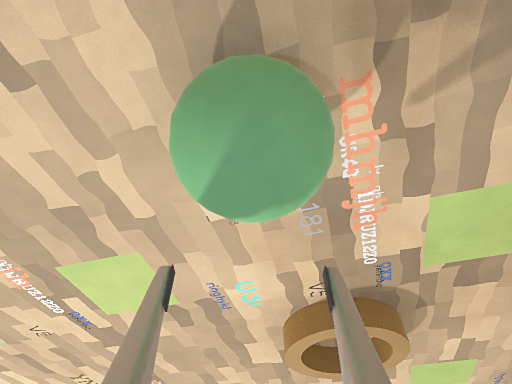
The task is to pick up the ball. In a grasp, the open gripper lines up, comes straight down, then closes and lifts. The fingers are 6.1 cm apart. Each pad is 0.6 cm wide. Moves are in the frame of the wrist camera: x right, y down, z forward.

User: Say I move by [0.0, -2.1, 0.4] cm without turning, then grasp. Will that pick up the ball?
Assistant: No.

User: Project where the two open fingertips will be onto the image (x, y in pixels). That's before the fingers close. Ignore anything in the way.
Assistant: [176, 216] and [321, 218]

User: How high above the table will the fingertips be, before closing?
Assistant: 4.2 cm

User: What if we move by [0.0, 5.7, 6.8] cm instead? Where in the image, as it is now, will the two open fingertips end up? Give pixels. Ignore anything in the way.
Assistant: [201, 335] and [300, 336]
